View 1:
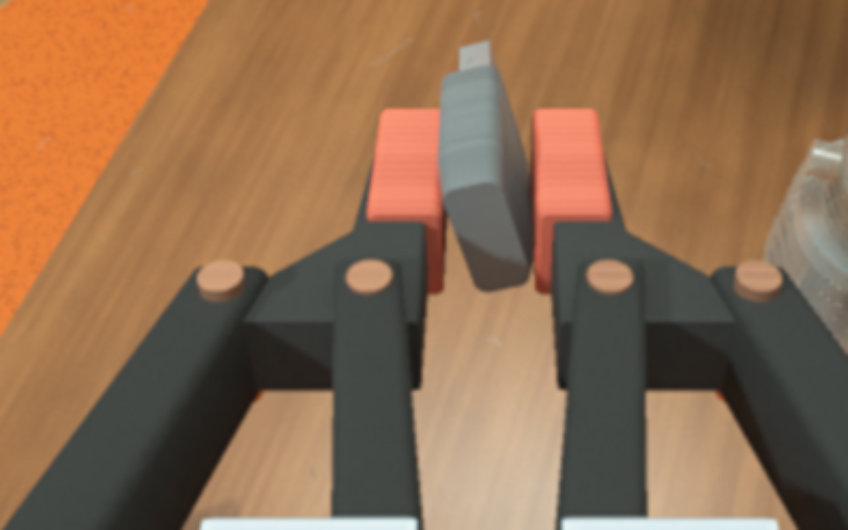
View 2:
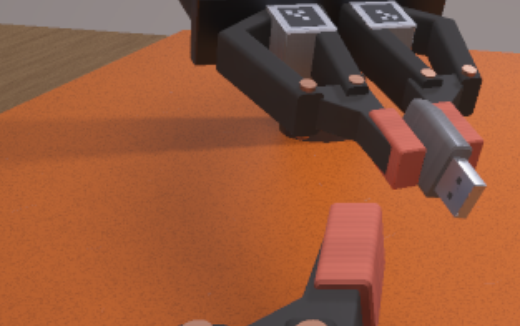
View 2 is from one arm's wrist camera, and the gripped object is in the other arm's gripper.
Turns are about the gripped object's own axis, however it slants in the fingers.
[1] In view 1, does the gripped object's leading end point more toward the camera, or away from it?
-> Away
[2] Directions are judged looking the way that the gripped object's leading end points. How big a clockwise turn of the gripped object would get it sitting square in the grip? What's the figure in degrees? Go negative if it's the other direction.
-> 15
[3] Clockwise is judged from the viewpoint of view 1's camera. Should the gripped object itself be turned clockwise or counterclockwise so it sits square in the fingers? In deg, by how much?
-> 15 degrees clockwise
